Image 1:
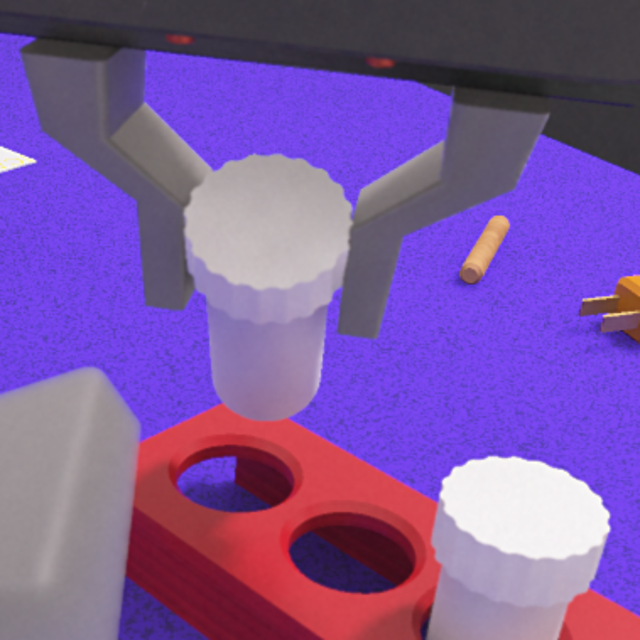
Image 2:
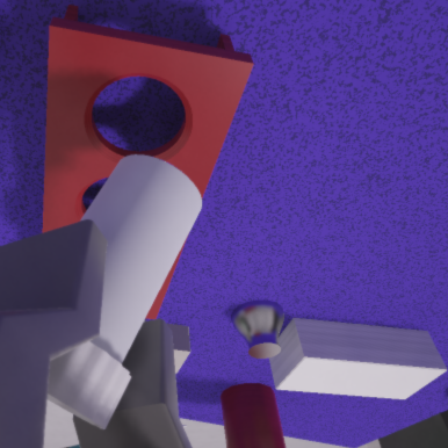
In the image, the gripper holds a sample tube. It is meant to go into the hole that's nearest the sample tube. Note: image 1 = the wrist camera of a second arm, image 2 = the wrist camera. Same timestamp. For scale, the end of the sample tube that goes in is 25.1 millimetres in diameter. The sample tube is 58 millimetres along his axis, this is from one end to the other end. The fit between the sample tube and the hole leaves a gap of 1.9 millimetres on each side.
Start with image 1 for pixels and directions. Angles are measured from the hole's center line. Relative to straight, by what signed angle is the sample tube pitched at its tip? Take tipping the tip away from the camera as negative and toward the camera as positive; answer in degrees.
-30°
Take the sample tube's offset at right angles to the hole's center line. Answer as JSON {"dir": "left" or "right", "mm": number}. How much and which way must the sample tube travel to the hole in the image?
{"dir": "left", "mm": 5}
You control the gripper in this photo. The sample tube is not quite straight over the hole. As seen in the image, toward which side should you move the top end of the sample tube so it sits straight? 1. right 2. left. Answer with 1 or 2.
1
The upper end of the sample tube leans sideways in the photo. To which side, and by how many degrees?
Left, 2°
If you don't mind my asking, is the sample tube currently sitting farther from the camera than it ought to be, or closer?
farther
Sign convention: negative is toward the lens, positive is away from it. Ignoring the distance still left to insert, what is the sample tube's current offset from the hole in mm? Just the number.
4
